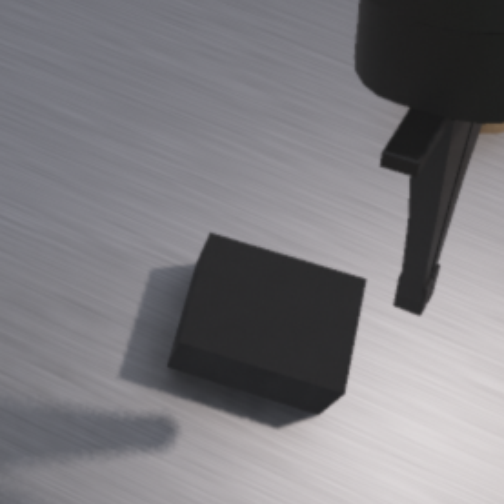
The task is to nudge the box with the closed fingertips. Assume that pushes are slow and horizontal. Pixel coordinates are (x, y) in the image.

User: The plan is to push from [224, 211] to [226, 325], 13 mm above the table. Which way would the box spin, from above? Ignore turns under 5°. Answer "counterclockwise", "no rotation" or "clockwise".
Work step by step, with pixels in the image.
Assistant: In the image, it goes mostly down.
The center of mass is at [264, 323]. Projected to the push's height, it's at [261, 327].
The push's line passes left of the center of mass.
Pushing down, left of the center of mass, turns it counterclockwise.
Answer: counterclockwise
